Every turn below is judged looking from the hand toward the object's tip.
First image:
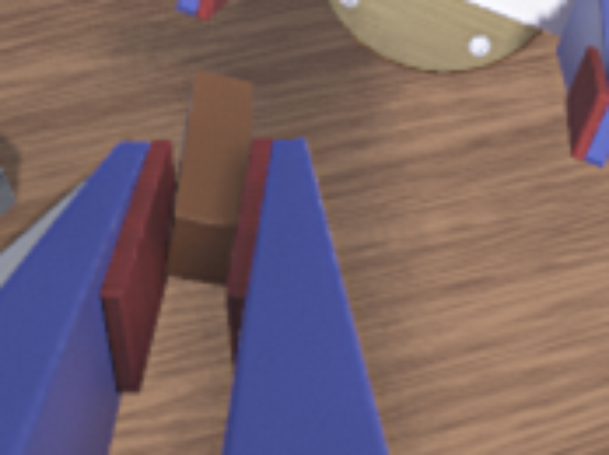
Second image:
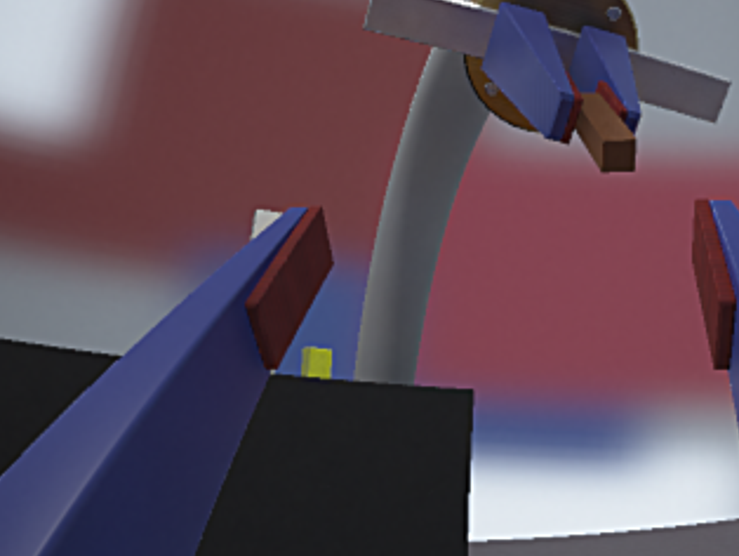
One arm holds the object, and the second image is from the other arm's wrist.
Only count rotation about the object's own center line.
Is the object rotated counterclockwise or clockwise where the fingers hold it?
Clockwise
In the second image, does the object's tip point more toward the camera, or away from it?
Toward
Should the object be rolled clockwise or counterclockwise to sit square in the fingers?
Counterclockwise
